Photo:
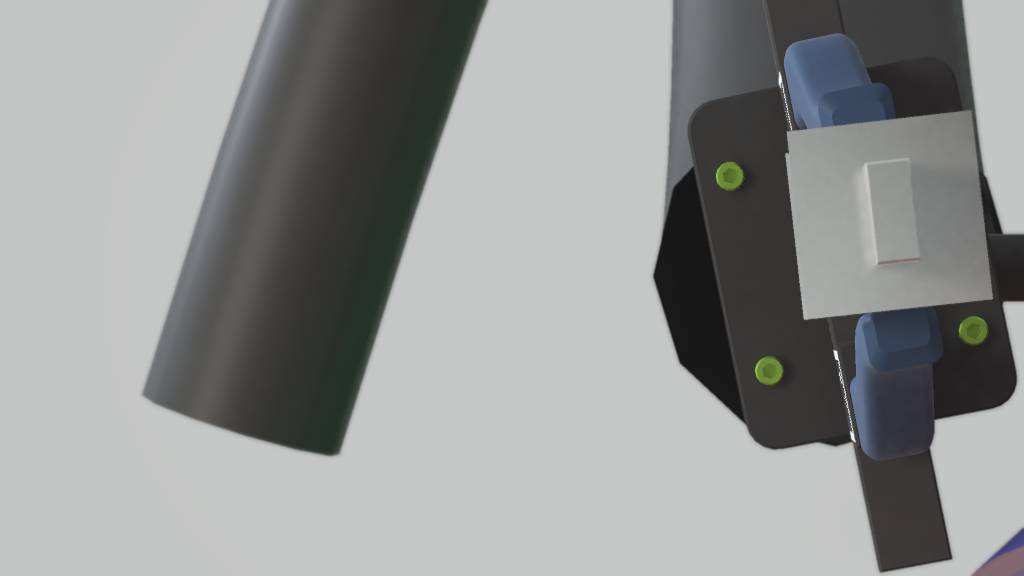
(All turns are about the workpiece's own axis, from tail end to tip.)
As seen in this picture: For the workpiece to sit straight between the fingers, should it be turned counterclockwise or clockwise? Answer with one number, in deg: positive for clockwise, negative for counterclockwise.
-5

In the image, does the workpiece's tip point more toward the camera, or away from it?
Toward

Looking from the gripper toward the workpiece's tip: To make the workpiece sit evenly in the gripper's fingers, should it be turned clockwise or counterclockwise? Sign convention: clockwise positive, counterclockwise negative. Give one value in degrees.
5
